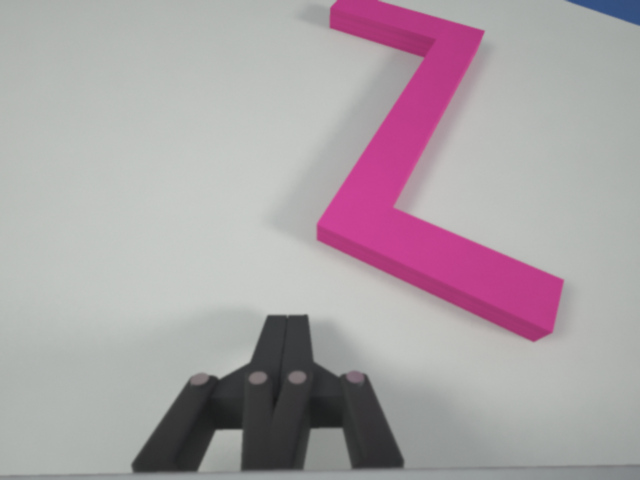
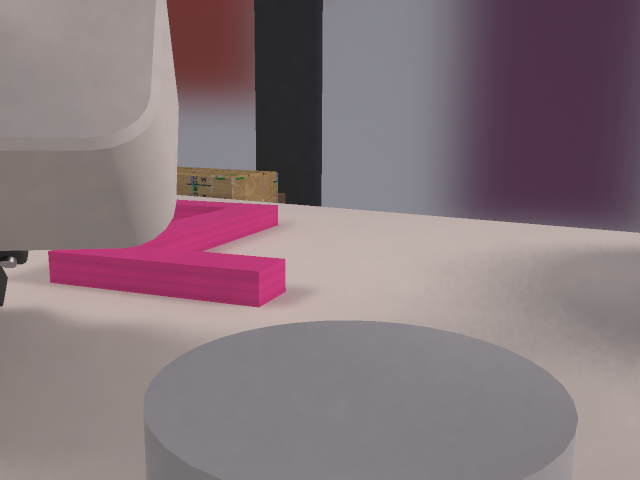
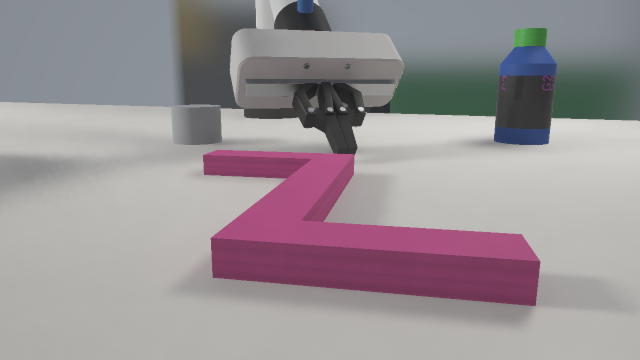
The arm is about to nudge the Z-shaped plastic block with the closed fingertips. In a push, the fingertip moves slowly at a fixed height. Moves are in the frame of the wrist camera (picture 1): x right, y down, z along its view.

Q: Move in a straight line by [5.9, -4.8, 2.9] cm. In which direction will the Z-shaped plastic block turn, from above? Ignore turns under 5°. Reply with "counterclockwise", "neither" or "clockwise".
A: counterclockwise

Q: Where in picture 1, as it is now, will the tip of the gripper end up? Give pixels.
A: [428, 202]

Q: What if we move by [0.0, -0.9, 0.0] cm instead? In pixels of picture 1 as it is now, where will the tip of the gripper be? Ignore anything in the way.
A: [288, 303]

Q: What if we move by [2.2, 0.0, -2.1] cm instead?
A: [356, 343]
